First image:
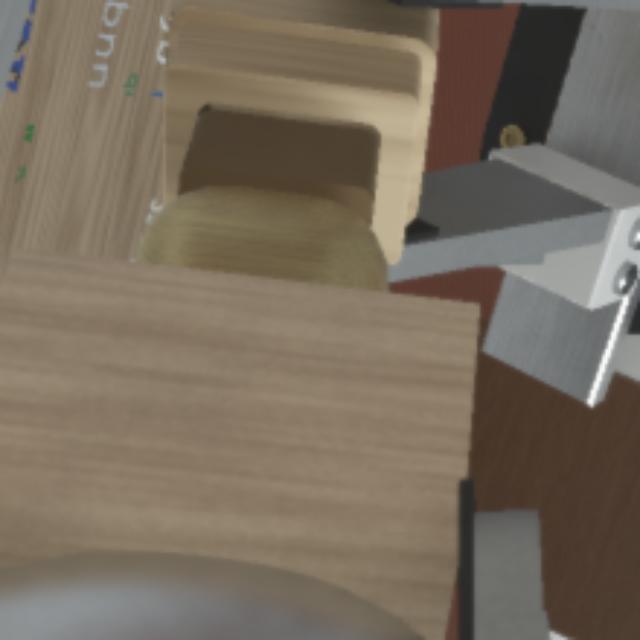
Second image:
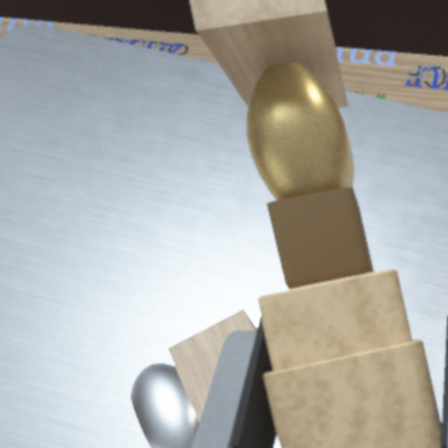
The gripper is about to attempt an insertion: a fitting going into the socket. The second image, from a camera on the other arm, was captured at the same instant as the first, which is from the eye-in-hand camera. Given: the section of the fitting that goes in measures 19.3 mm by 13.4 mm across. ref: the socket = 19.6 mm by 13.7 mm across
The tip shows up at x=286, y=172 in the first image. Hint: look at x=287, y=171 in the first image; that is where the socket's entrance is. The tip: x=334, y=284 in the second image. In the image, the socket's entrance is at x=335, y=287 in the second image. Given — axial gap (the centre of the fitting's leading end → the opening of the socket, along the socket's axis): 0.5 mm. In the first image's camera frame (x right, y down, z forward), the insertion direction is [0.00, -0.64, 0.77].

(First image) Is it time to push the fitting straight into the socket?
Yes. It's lined up and straight, so slide it straight in.
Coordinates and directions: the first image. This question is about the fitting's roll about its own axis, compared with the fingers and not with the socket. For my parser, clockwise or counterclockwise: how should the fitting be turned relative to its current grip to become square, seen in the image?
counterclockwise
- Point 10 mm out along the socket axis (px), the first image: x=277, y=216
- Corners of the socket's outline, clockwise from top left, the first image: x=198, y=100, x=382, y=125, x=370, y=236, x=195, y=214
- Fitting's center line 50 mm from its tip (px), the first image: x=225, y=460
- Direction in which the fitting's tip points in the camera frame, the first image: [0.00, -0.65, 0.76]
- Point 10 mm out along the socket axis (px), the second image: x=321, y=228
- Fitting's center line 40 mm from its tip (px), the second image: x=280, y=47
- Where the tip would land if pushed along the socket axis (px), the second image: x=335, y=287
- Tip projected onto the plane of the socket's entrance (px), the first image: x=287, y=170
